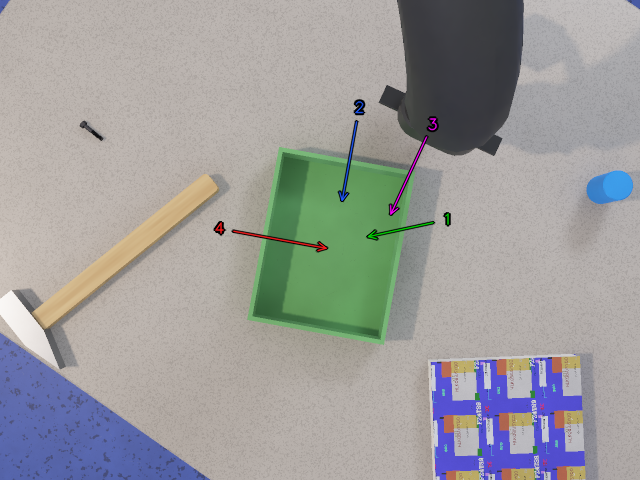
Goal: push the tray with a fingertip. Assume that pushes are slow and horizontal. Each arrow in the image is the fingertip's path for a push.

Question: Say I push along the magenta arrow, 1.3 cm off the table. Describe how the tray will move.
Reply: It slides, and turns clockwise by about 10° (seen from above).

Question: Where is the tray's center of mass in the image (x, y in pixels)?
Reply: (331, 246)
